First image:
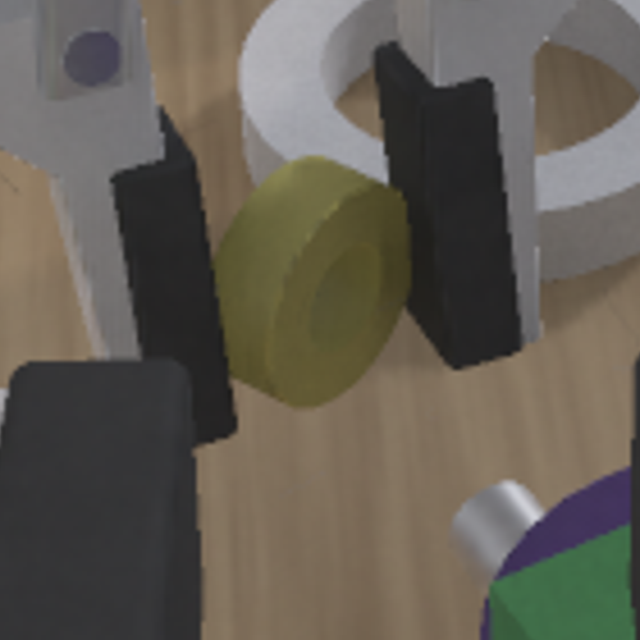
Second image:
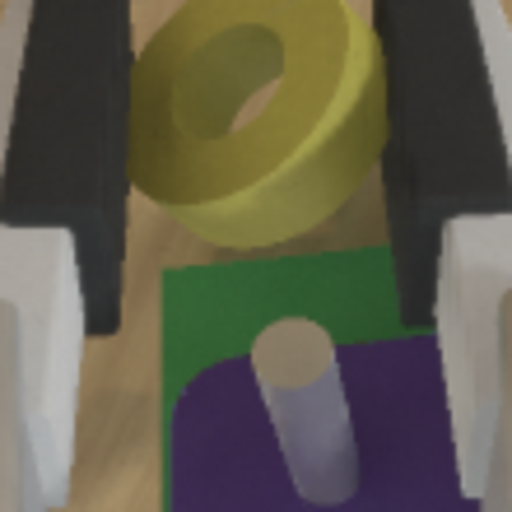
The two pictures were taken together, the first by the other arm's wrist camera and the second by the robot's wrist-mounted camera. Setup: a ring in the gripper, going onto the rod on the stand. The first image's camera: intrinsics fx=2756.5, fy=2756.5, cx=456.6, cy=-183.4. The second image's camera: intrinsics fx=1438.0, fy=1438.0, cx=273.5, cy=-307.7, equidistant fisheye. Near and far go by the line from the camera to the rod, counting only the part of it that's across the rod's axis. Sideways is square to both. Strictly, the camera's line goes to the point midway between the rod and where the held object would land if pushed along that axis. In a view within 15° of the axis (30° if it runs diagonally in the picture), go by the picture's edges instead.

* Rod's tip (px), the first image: [491, 522]
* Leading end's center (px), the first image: [346, 297]
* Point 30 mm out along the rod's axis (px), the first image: [313, 291]
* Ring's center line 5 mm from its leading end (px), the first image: [299, 275]
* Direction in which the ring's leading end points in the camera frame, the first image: [0.80, 0.28, -0.53]
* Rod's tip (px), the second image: [292, 353]
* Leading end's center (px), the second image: [280, 129]
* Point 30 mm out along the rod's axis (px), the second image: [239, 167]
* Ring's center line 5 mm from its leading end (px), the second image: [243, 95]
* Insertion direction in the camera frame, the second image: [0.14, 0.80, 0.59]
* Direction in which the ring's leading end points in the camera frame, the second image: [0.54, 0.67, 0.51]
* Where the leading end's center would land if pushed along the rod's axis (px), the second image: [326, 325]
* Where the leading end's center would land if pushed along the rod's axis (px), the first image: [529, 532]
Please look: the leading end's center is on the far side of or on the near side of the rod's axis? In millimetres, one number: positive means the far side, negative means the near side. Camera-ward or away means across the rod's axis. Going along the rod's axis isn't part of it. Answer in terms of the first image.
4
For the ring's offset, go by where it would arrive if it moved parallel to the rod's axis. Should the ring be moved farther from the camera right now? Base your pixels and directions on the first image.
No
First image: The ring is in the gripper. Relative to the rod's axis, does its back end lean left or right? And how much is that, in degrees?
Left, 22°
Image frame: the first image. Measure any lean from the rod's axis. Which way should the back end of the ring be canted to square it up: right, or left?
It should be canted right.
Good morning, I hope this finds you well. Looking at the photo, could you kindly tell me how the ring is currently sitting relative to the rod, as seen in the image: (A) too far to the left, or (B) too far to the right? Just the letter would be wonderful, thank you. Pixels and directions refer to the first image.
B
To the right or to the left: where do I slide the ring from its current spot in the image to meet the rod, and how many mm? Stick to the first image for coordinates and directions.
To the left, 2 mm
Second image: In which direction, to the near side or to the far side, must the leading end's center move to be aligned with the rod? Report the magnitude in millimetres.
Near side, 2 mm
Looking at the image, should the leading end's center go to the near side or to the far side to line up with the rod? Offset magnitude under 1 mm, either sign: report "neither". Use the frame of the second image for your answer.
Near side
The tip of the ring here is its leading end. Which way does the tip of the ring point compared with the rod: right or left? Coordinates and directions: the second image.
Right
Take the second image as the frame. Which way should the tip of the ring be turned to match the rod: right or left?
Left
